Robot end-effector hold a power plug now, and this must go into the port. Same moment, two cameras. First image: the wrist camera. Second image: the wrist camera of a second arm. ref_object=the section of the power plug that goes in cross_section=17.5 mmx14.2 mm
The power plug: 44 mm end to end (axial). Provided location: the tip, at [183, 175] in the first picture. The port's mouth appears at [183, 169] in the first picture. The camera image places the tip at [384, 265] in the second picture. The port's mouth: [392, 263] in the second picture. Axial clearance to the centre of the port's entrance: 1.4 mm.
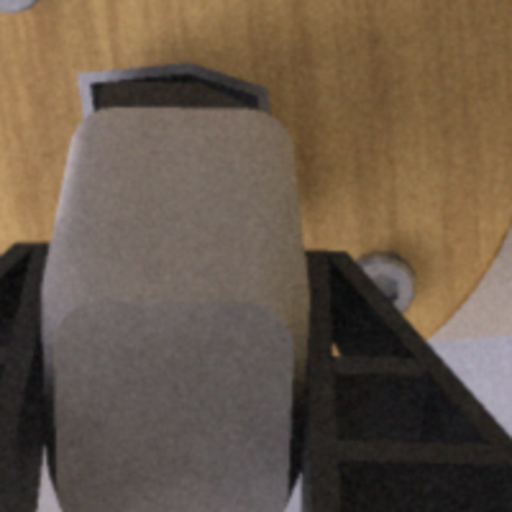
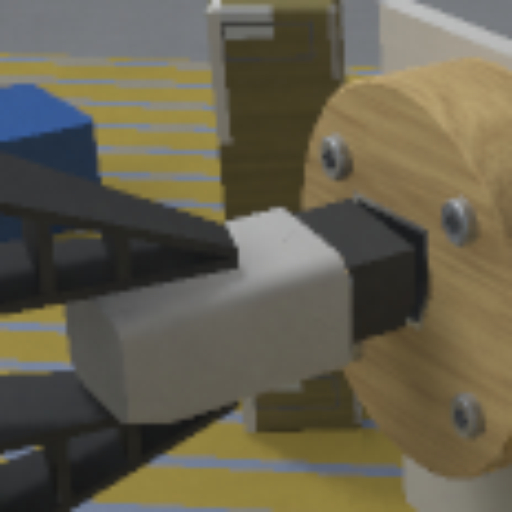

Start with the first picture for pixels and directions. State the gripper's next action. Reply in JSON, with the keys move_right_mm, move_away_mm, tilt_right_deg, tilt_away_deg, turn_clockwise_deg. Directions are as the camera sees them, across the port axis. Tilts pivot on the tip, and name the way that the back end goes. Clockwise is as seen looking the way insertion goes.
{"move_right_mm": 0.0, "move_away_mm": 0.0, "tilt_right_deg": -2, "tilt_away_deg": 0, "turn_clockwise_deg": -7}
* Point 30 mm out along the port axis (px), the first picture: [166, 316]
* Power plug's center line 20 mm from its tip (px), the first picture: [179, 270]
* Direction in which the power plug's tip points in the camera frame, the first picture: [0.00, -0.42, 0.91]
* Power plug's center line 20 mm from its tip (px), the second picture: [259, 302]
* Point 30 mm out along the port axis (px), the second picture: [203, 314]
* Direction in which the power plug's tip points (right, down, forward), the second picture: [0.78, -0.29, 0.55]
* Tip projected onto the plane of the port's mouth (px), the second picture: [392, 263]
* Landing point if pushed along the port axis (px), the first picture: [183, 169]
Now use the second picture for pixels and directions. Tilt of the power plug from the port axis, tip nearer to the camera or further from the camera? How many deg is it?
1 degree nearer
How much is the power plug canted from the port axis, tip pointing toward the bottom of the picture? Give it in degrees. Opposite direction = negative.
-1
